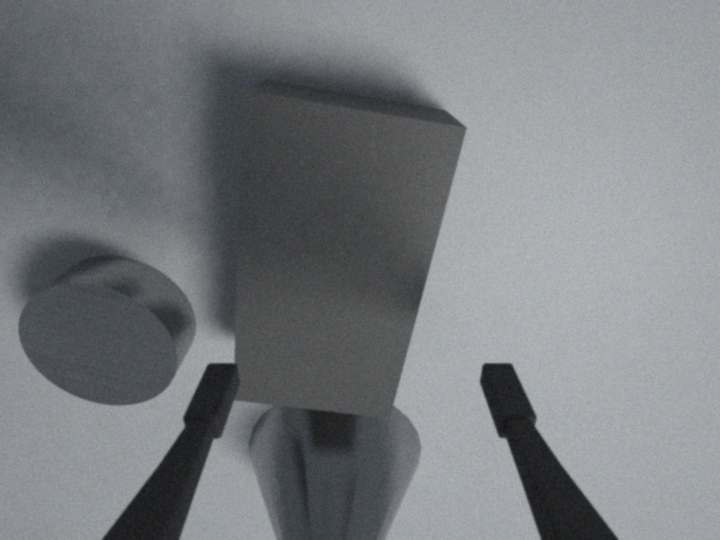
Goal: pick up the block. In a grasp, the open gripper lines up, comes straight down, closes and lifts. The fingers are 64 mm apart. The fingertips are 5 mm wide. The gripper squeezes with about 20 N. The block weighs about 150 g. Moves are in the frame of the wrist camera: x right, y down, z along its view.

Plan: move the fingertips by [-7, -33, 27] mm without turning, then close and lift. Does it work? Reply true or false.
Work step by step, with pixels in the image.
Open fingertips: [240, 251] and [436, 251]
Their height above the table: 12 mm
Way in: clear.
The fingers overlap it by 18 mm from their tips.
Width at the pads: 55 mm
Once gripped, the pads press on it about 10° from head-on.
Weight: about 150 g
Center of mass: [333, 263], 3 mm horizontally from the middle of where it's gripped
The pads can hold that.
Answer: true

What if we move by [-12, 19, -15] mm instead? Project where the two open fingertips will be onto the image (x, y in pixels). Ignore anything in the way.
[170, 468] and [446, 467]

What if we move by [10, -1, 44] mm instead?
[300, 341] and [474, 340]

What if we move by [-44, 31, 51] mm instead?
[160, 423] and [328, 423]

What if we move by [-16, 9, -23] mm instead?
[132, 440] and [433, 440]

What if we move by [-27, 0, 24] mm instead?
[176, 355] and [376, 355]

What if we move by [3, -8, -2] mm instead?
[248, 344] and [494, 344]

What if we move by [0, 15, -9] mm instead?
[229, 443] and [490, 443]
